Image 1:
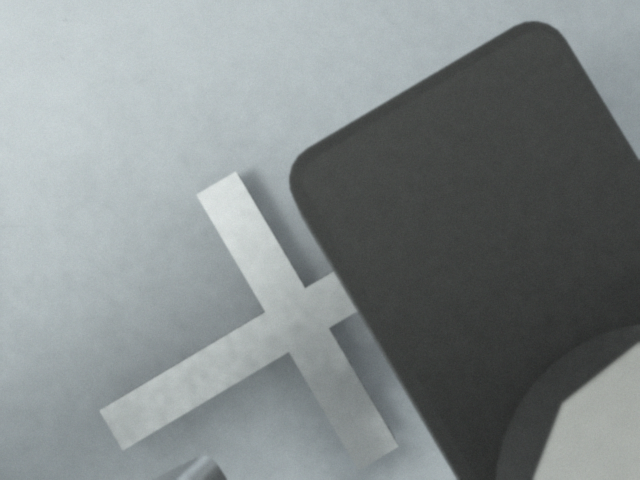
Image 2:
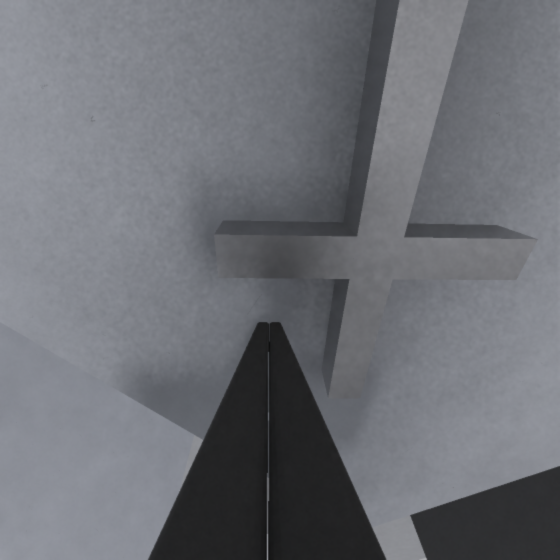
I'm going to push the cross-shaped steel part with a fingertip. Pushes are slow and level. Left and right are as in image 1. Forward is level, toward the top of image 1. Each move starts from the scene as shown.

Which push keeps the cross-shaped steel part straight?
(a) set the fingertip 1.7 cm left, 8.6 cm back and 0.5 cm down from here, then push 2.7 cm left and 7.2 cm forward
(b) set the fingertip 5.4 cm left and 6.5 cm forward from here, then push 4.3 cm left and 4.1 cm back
(a)
